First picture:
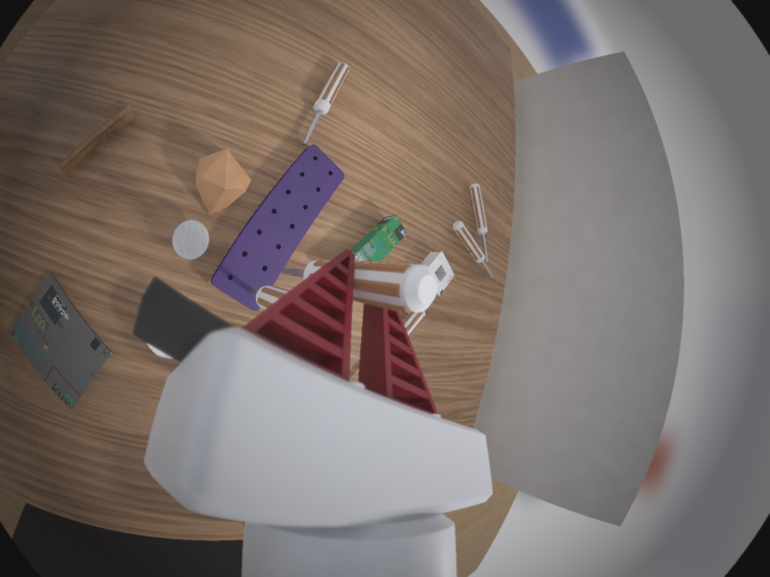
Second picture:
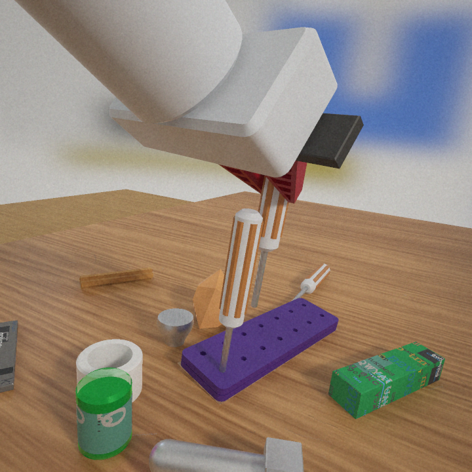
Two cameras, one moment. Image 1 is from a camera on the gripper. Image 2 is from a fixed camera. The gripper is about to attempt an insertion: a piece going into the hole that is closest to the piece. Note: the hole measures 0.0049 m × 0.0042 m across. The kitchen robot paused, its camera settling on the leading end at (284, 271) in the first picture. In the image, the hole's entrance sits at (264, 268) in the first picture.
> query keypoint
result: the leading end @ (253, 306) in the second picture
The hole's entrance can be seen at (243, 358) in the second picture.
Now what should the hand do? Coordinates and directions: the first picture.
It's lined up and straight, so push it straight in.

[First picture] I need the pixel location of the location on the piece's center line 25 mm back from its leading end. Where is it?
(300, 273)

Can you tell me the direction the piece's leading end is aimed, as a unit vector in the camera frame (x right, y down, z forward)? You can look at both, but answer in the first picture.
[-0.67, -0.09, 0.74]

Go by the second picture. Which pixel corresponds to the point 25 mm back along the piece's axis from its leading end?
(260, 272)

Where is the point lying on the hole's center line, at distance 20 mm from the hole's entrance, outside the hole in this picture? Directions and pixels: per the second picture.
(248, 334)

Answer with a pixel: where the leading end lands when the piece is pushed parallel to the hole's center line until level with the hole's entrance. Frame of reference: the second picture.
(243, 358)

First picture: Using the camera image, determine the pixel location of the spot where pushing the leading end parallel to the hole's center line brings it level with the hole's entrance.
(264, 268)

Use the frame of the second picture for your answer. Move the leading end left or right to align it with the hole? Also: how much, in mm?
0.1 mm right

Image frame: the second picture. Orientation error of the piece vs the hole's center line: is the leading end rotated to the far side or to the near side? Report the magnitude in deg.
0°

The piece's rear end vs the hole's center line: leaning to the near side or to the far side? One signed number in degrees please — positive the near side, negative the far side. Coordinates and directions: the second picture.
0
